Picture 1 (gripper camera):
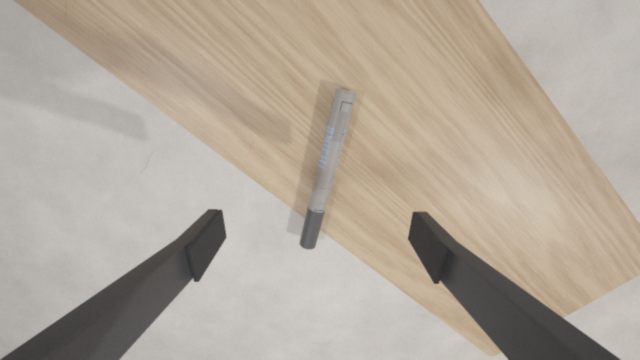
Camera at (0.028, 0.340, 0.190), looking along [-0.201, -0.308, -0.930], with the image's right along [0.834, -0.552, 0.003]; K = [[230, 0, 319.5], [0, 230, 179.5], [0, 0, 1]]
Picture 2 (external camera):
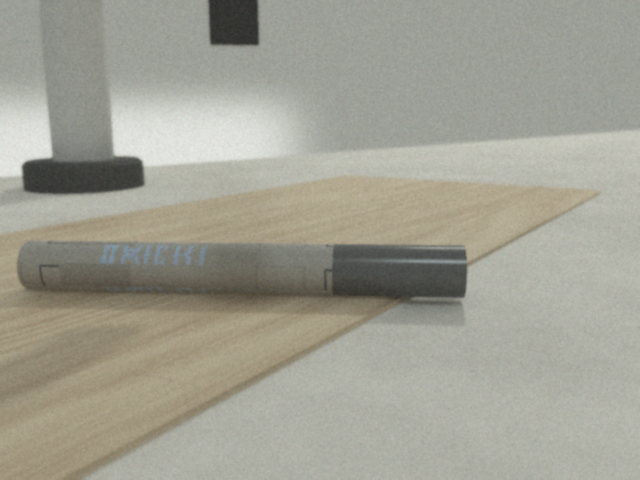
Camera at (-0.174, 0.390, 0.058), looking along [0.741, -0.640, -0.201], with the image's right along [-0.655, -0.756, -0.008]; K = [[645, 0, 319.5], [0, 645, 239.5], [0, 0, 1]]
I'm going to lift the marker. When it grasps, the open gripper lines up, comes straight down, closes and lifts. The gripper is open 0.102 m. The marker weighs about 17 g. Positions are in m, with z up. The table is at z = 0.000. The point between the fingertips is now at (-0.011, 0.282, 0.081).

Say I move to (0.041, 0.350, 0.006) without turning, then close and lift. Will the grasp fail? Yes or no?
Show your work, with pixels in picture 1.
Open fingertips: (255, 64) and (397, 66)
Their height above the table: 0.006 m
Way in: clear.
Between the pads: nothing. They close 0.006 m to the side of it.
Answer: Yes
